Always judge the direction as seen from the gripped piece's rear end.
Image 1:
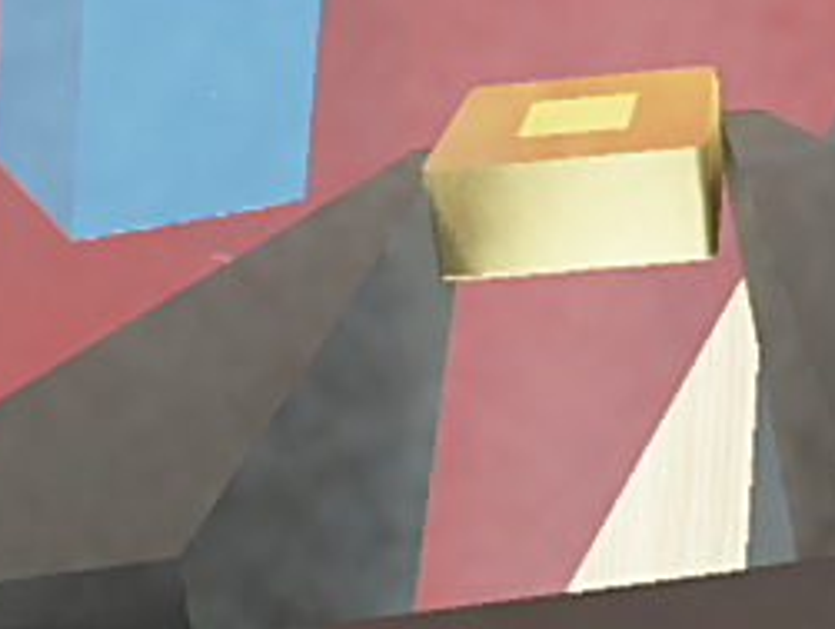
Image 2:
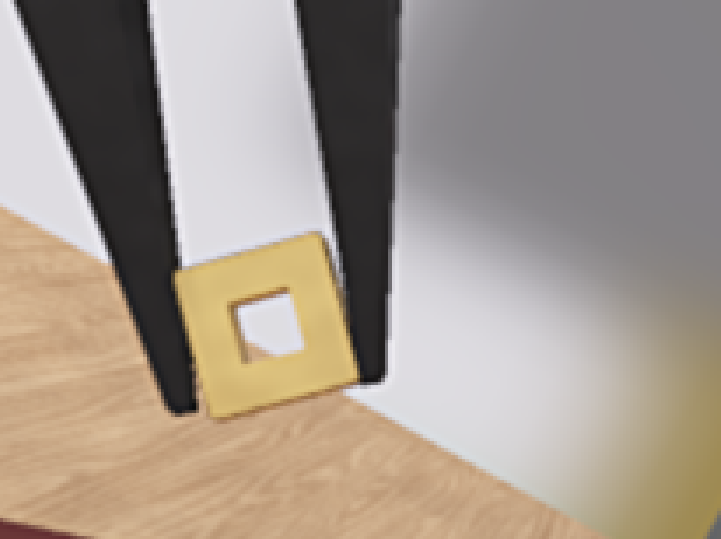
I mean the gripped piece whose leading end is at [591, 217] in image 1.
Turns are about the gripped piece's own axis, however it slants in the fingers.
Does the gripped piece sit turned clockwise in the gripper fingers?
yes
